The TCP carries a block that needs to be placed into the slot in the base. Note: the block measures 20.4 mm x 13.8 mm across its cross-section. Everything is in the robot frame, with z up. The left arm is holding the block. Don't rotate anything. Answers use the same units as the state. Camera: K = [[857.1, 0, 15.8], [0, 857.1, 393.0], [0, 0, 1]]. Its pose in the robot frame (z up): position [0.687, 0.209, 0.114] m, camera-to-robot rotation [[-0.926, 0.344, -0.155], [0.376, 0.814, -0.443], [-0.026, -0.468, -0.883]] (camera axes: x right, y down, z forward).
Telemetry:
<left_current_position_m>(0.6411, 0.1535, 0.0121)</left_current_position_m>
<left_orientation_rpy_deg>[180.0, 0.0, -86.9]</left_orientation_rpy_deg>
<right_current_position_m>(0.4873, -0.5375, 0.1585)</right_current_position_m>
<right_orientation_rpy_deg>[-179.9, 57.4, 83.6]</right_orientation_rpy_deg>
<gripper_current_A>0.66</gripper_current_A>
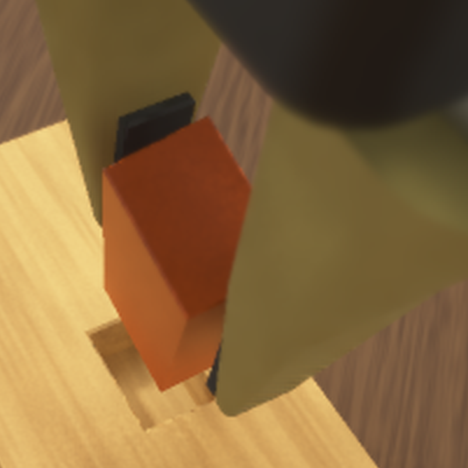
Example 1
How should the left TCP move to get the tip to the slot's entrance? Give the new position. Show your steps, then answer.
Now at (0.6411, 0.1535, 0.0121)
Move by (0.0012, 0.0001, -0.0134)
x: 0.6411 + 0.0012 = 0.6423
y: 0.1535 + 0.0001 = 0.1536
z: 0.0121 - 0.0134 = -0.0013
=> (0.6423, 0.1536, -0.0013)

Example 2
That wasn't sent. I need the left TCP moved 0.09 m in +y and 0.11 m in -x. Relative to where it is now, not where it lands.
(-0.1100, 0.0900, 0.0000)
